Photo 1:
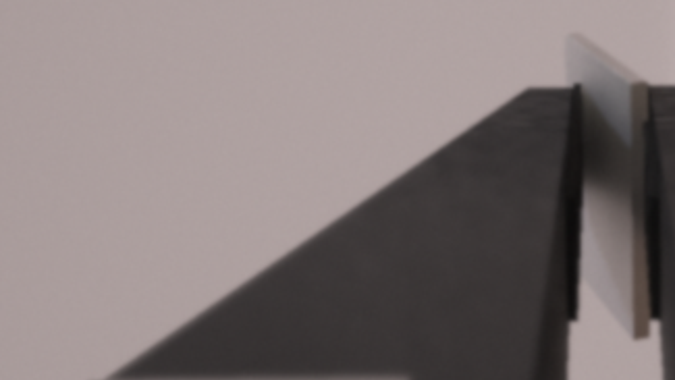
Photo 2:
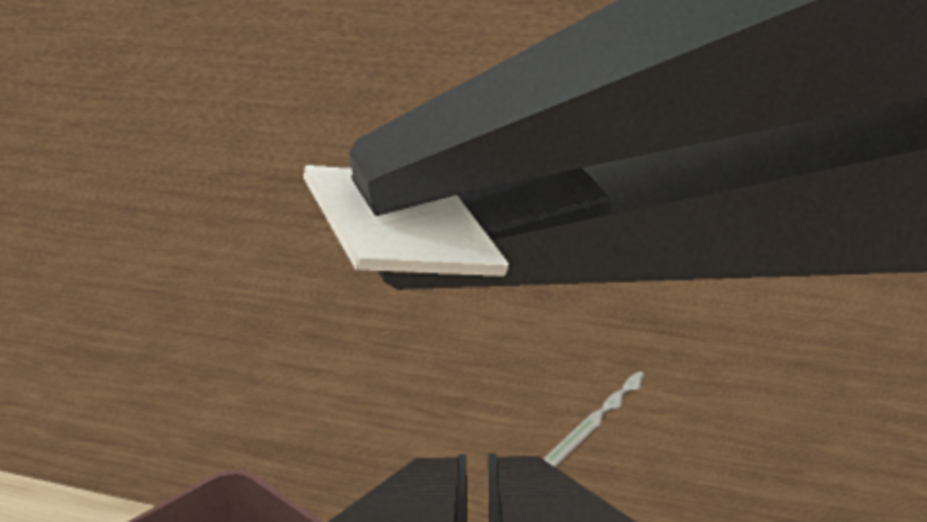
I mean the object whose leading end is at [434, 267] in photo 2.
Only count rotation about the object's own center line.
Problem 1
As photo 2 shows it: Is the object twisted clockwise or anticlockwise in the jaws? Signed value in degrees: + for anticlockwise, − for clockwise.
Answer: -19
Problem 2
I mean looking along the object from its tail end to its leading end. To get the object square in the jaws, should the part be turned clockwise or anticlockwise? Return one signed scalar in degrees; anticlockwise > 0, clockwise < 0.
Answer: -19
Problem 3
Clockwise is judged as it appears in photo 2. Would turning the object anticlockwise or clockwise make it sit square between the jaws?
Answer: anticlockwise
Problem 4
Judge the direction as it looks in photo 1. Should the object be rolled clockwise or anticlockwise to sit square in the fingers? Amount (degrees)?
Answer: 19 deg clockwise
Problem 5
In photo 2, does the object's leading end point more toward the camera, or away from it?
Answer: toward
